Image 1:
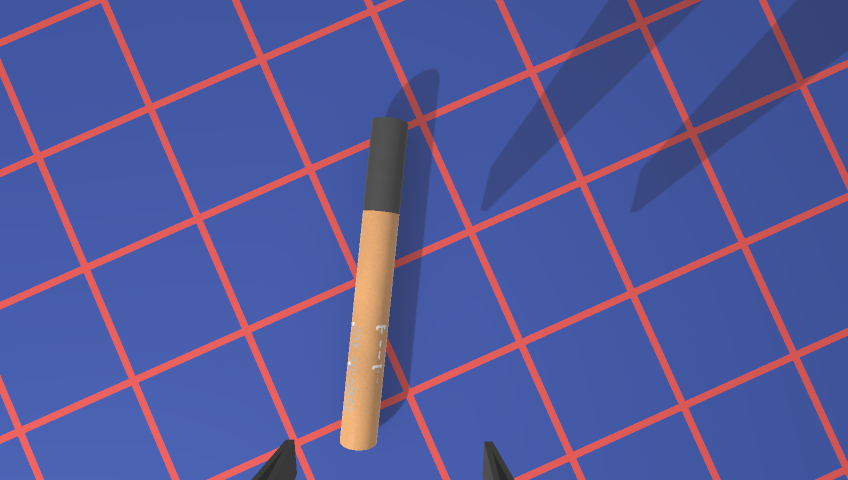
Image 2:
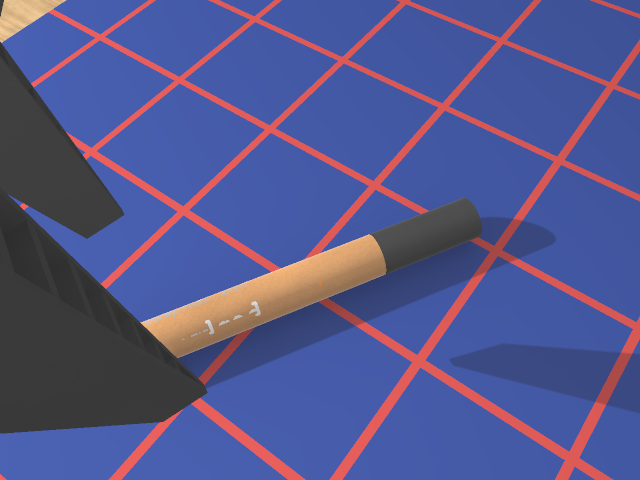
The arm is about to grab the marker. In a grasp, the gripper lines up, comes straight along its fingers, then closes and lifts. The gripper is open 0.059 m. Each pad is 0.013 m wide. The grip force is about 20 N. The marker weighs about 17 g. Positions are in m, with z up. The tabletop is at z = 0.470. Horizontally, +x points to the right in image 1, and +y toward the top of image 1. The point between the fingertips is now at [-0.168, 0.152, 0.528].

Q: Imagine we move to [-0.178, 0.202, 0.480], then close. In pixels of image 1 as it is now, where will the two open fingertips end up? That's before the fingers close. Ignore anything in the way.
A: [307, 283] and [443, 285]

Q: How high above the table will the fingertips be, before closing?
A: 0.010 m

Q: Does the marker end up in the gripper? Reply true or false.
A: true

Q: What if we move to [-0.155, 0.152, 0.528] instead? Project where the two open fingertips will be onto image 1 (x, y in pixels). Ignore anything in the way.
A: [338, 456] and [526, 458]

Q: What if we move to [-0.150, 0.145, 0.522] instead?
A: [356, 467] and [535, 469]
